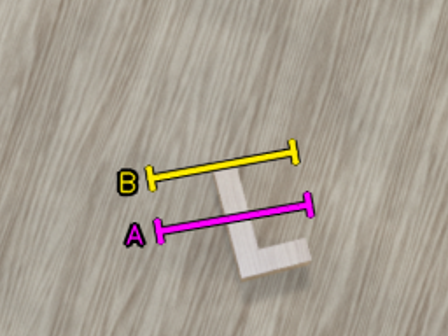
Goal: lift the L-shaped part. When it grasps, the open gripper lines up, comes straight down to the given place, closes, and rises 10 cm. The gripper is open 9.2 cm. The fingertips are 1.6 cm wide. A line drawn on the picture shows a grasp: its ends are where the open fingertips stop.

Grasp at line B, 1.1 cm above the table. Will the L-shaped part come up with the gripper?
Yes
